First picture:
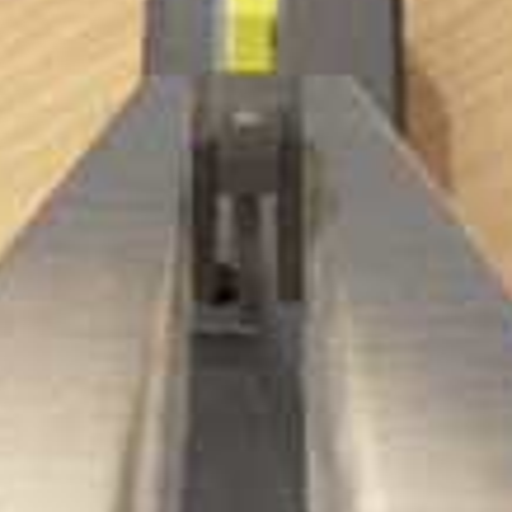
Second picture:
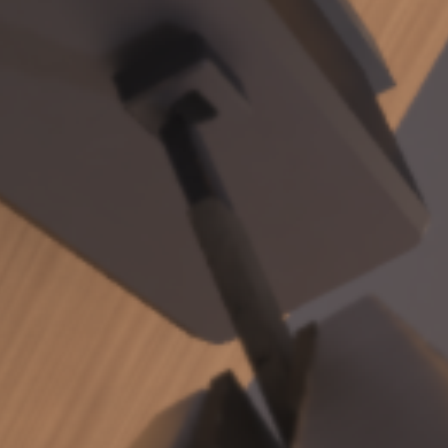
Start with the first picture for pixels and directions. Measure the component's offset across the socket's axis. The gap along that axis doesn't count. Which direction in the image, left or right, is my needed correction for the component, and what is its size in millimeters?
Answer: Left, 1.9 mm

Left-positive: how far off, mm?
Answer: -1.9 mm

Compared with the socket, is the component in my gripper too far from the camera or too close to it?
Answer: It's too far from the camera.

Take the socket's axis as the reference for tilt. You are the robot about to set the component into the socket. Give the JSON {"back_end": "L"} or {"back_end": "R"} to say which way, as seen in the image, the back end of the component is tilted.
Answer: {"back_end": "L"}
